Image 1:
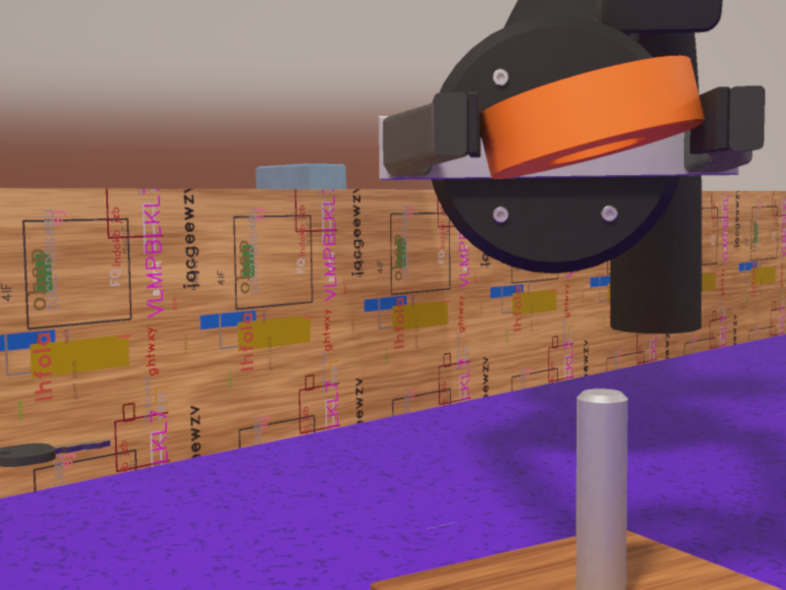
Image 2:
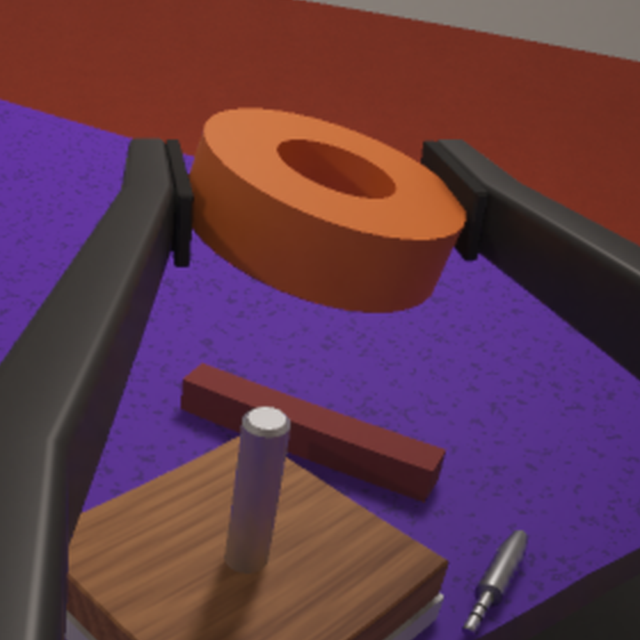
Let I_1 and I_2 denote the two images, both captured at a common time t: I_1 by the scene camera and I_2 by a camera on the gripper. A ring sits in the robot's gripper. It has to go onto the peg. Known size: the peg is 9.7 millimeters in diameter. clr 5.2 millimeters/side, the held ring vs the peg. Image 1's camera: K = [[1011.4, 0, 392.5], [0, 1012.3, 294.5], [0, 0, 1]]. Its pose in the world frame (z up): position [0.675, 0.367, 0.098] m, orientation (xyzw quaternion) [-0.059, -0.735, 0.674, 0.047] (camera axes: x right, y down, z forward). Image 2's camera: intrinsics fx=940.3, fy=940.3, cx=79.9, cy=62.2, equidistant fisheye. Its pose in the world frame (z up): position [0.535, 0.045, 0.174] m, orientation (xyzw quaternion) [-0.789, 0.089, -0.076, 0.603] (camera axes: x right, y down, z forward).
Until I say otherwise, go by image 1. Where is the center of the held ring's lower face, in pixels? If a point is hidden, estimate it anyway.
(595, 151)

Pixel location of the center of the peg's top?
(602, 392)

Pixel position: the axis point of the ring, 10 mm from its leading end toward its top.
(584, 103)

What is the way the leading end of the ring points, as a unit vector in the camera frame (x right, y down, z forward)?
[0.24, 0.97, 0.01]

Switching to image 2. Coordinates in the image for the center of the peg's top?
(267, 418)

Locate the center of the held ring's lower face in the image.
(310, 237)

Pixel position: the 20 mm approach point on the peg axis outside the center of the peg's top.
(278, 333)

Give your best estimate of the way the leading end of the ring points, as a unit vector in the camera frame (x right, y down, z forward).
[-0.25, 0.92, 0.30]

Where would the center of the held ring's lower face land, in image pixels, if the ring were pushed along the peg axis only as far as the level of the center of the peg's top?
(279, 464)

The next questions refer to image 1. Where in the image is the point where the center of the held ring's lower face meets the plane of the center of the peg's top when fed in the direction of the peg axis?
(594, 379)

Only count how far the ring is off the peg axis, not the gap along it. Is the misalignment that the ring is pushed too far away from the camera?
Yes

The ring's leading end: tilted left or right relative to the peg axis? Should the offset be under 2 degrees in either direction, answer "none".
right

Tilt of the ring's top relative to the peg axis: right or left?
left

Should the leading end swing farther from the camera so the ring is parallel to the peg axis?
yes

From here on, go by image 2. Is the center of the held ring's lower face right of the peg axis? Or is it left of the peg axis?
right

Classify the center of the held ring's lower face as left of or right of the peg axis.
right
